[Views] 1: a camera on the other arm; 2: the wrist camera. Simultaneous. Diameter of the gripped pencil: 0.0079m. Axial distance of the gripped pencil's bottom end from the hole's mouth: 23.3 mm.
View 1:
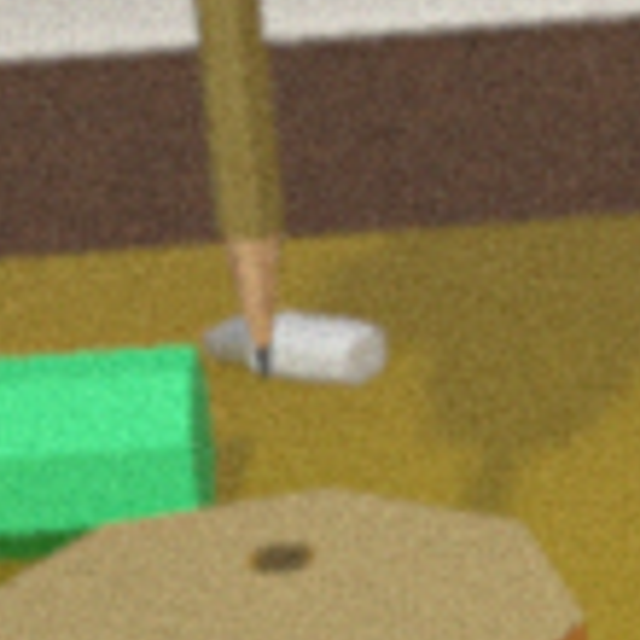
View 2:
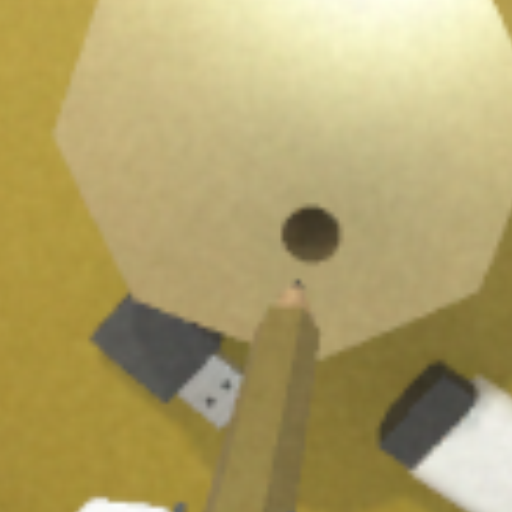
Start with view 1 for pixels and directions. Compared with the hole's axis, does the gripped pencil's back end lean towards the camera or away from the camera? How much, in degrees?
0°
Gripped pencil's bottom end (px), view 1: (266, 378)
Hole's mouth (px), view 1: (281, 558)
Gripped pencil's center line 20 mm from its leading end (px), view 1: (249, 216)
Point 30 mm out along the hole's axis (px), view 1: (257, 324)
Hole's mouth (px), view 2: (311, 235)
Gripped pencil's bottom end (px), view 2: (297, 282)
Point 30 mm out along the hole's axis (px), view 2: (297, 301)
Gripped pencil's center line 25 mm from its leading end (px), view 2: (282, 353)
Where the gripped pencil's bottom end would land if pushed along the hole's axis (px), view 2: (308, 233)
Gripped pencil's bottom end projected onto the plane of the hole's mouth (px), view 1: (284, 558)
